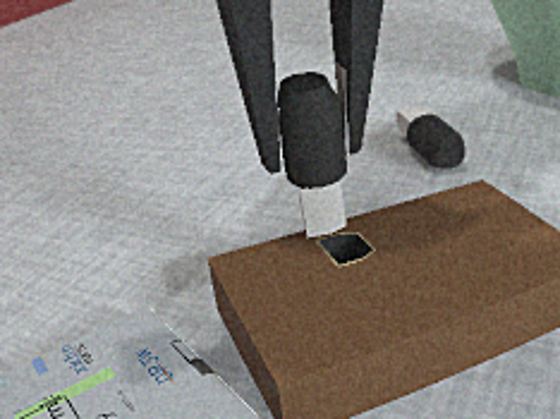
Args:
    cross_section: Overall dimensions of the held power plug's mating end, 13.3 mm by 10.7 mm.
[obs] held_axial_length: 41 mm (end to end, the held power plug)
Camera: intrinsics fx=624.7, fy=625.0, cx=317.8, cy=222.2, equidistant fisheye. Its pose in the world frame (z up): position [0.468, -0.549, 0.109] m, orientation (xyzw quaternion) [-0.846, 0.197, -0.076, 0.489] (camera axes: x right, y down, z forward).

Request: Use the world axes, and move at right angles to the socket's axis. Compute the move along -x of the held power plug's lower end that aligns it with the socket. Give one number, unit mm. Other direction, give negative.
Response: -2.7
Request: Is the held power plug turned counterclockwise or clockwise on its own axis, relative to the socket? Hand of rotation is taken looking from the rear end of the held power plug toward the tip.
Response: Clockwise
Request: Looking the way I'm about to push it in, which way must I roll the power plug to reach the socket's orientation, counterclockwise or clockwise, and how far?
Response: Counterclockwise, 15.8°.
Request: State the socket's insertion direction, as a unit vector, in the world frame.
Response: [0.00, 0.00, -1.00]
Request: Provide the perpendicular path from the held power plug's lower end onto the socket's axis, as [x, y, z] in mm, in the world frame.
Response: [2.7, -8.1, 0.0]
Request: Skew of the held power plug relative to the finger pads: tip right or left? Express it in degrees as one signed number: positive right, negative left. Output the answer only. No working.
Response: 4.4
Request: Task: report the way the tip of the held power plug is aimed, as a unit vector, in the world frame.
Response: [0.09, 0.04, -1.00]
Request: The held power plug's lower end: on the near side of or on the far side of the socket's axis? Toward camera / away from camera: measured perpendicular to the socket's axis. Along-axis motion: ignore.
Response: Far side
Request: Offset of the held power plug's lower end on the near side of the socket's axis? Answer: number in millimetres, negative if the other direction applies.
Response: -6.3
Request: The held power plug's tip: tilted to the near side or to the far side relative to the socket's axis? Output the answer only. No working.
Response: Far side
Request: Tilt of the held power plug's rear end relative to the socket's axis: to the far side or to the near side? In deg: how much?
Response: Near side, 4.1°
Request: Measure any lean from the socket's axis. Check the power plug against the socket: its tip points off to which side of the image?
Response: Right
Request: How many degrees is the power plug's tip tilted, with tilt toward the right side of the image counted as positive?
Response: 3.6°
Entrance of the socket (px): (346, 247)
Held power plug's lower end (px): (323, 220)
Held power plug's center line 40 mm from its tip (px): (303, 84)
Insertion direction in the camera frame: [0.06, 0.86, 0.51]
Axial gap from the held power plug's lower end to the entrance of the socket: 4.7 mm
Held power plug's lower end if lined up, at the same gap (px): (346, 231)
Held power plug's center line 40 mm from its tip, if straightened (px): (314, 79)
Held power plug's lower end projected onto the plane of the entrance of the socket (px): (324, 235)
